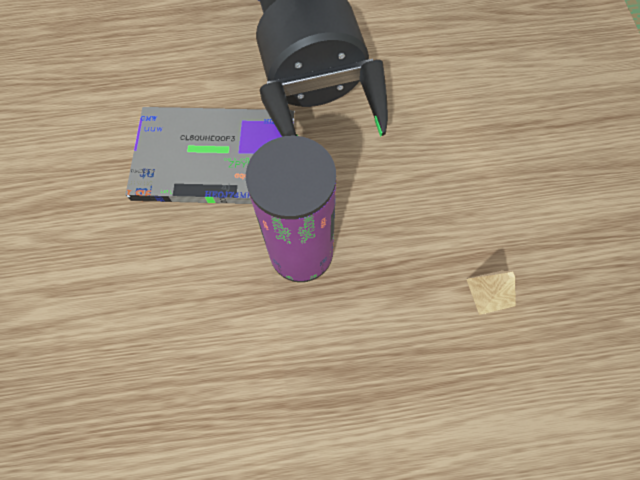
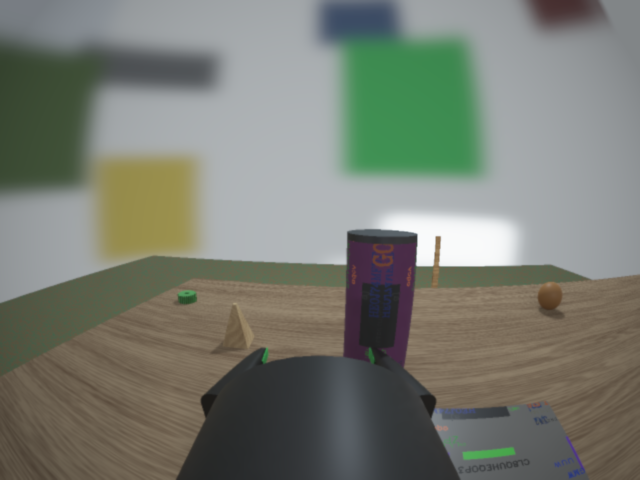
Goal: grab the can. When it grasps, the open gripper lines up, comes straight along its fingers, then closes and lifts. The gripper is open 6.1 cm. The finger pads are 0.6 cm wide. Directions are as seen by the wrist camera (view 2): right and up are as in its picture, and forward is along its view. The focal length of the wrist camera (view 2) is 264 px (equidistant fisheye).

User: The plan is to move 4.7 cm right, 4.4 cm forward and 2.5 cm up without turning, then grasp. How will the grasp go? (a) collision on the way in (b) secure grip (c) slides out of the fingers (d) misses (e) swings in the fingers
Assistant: b
